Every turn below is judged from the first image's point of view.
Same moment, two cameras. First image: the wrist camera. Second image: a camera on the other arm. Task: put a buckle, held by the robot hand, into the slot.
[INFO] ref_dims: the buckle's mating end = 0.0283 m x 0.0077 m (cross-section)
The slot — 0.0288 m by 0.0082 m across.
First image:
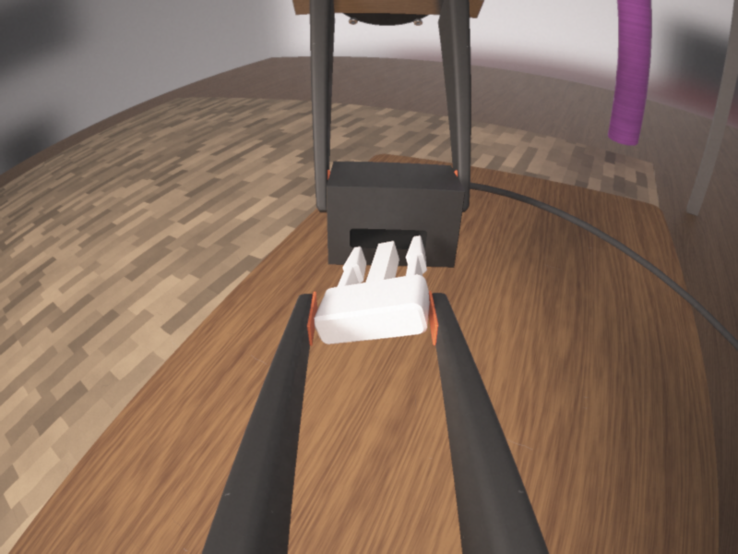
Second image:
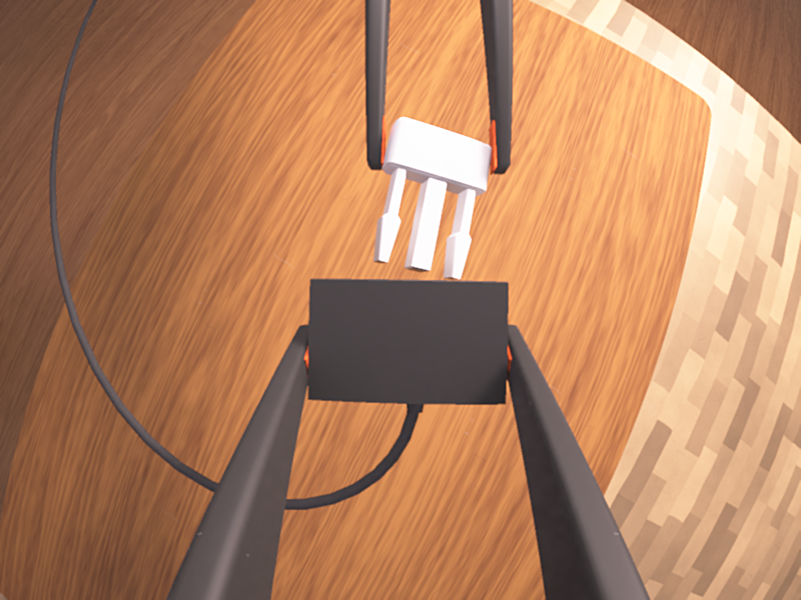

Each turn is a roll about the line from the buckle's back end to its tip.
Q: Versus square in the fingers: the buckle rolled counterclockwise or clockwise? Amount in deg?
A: counterclockwise, 16 degrees
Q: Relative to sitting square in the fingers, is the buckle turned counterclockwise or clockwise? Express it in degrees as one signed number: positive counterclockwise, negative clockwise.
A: 16
